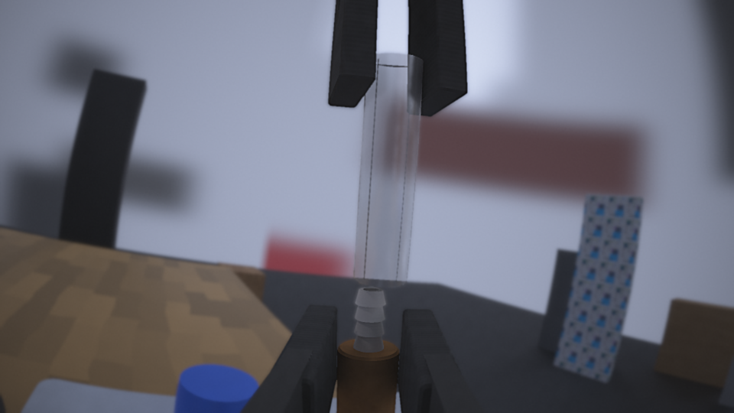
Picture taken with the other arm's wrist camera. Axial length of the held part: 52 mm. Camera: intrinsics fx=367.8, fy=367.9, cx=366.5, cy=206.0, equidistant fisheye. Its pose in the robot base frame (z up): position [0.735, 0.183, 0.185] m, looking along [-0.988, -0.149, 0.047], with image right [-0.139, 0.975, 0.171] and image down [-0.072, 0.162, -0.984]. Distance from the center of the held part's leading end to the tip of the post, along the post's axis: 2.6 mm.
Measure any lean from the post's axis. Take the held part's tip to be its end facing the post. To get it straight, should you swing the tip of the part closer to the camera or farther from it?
closer

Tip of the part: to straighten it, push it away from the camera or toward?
Toward

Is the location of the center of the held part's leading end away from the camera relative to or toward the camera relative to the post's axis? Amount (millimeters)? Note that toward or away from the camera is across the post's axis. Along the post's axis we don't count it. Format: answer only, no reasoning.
Away, 0.5 mm

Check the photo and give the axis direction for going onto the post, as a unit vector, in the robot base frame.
[-0.04, 0.13, -0.99]

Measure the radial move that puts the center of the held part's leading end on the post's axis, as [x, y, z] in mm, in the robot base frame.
[0.7, -2.0, -0.3]

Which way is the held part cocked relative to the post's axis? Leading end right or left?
Left

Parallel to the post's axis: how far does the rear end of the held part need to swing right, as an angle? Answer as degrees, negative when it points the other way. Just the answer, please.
-2

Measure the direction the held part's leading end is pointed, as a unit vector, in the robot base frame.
[-0.19, 0.08, -0.98]

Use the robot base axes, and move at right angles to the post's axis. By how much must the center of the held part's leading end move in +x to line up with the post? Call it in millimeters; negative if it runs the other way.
+0.7

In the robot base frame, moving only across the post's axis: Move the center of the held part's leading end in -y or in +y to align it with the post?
-y

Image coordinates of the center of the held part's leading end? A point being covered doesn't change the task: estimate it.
(380,279)

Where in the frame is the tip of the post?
(371,289)

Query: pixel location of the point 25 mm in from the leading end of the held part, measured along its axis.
(387,175)

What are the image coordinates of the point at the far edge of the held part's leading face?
(380,270)

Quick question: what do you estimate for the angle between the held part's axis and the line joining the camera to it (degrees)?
71 degrees

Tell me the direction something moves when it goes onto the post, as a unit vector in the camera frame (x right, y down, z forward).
[-0.04, 1.00, -0.03]

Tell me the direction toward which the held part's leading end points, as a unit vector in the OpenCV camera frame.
[-0.06, 0.99, 0.13]

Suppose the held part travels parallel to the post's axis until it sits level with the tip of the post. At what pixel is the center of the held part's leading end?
(379,289)

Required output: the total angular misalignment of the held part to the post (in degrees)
10 degrees
